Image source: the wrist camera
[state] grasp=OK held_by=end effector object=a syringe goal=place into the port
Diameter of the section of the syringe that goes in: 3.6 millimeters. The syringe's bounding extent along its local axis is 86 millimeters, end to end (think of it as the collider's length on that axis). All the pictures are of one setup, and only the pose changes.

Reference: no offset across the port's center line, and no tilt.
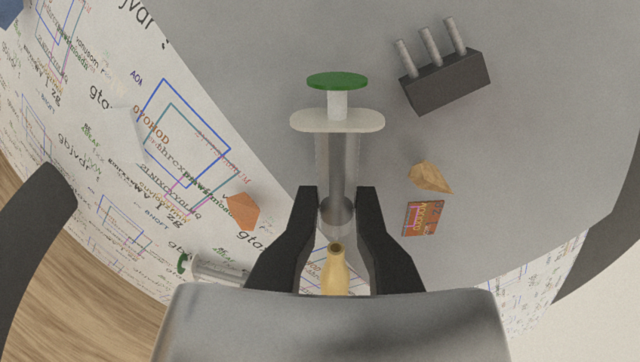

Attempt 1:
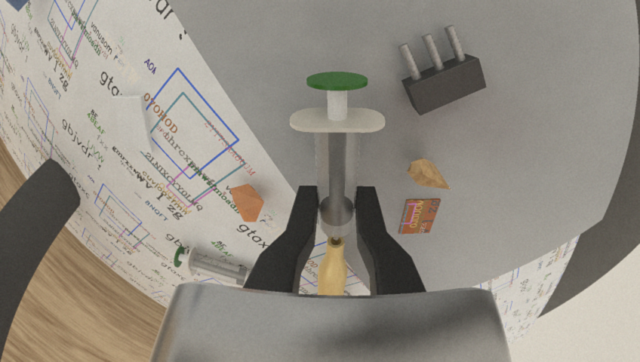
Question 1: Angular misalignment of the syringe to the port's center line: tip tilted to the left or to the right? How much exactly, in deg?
Right, 2 degrees

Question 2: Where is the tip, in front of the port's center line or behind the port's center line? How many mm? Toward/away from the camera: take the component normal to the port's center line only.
In front, 6.0 mm
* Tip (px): (336, 238)
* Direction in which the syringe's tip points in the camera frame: [0.04, 0.78, 0.62]

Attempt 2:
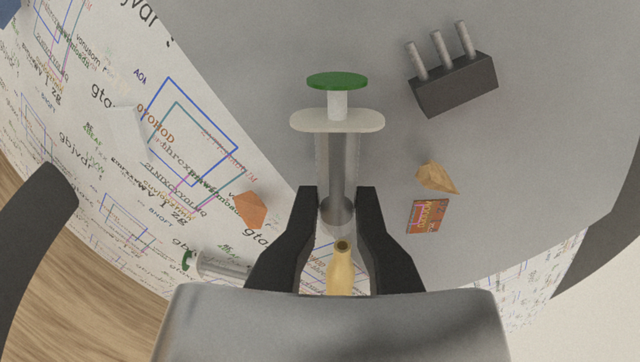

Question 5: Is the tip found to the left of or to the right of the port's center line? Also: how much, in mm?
Left, 3.9 mm

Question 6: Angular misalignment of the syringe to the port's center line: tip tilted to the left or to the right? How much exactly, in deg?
0 degrees

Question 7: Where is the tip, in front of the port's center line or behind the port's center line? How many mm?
In front, 2.1 mm
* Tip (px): (336, 238)
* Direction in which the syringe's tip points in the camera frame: [0.04, 0.78, 0.62]

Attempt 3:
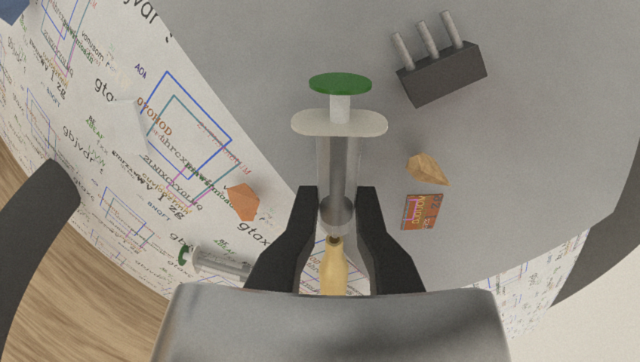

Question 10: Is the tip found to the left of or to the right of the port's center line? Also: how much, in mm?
Right, 0.4 mm

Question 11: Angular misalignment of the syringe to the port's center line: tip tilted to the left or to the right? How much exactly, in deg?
Left, 1 degree

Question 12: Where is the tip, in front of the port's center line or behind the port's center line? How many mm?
In front, 3.1 mm
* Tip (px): (335, 236)
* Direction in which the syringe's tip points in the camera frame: [0.02, 0.75, 0.66]

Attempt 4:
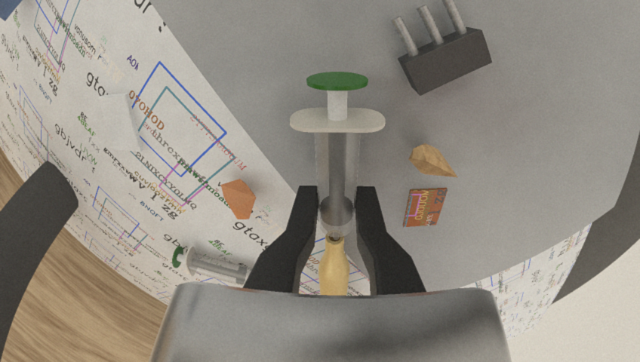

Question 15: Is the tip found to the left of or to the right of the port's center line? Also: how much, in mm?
Right, 0.7 mm

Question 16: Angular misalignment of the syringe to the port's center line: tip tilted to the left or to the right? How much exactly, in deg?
0 degrees

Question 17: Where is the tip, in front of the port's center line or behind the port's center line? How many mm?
In front, 1.0 mm
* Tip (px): (336, 238)
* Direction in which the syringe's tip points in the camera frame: [0.03, 0.78, 0.62]

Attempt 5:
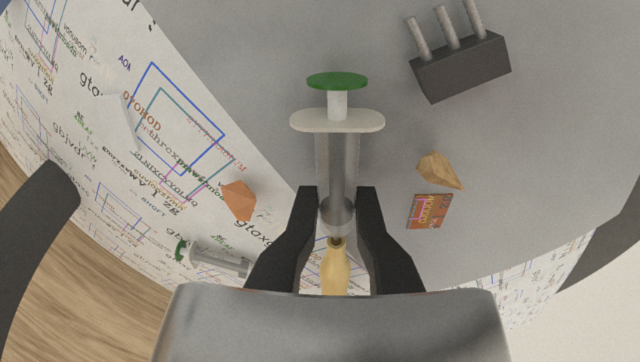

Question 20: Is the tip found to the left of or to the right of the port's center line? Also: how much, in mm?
Left, 0.1 mm

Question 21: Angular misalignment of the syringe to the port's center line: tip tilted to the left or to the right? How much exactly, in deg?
0 degrees

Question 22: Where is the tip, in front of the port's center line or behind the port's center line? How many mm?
Behind, 1.6 mm
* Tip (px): (336, 238)
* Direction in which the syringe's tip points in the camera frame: [0.04, 0.78, 0.62]

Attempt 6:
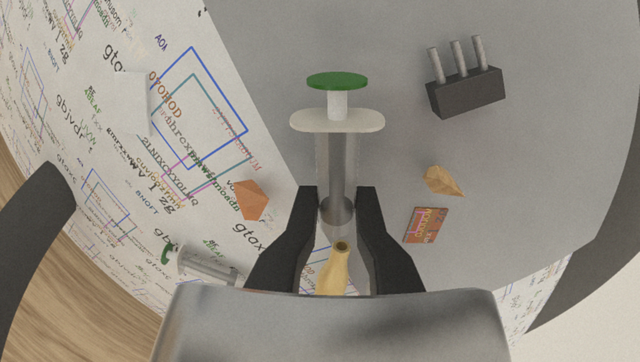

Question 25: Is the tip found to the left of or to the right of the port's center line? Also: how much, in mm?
Left, 4.1 mm

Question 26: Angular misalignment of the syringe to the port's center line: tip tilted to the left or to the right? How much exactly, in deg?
Right, 7 degrees

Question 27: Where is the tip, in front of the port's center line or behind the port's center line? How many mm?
0.0 mm
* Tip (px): (336, 238)
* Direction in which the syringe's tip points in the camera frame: [0.04, 0.78, 0.62]

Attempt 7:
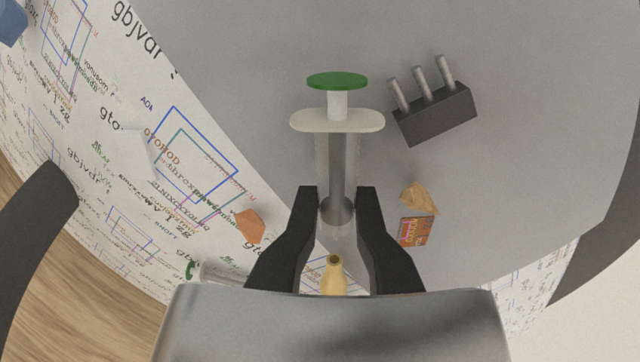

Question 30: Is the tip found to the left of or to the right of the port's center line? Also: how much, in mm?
Right, 0.8 mm

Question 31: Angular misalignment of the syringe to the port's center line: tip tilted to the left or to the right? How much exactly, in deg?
0 degrees

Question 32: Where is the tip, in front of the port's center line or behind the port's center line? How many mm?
In front, 3.0 mm
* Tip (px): (336, 238)
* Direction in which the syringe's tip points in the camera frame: [0.04, 0.78, 0.62]
